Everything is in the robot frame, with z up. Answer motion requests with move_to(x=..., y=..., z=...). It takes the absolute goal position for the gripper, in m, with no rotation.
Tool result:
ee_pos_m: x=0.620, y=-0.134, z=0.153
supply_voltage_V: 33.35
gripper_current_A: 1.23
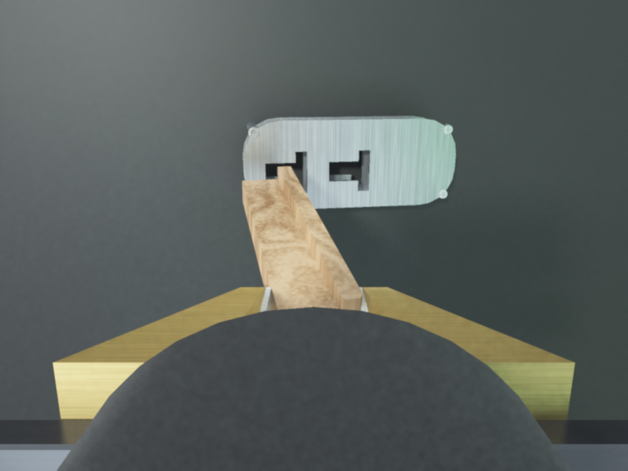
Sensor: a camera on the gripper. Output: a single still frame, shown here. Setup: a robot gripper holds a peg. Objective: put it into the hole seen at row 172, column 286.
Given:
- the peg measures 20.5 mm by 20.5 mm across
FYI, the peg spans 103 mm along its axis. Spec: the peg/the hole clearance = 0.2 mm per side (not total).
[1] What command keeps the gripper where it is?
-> move_to(x=0.620, y=-0.134, z=0.153)
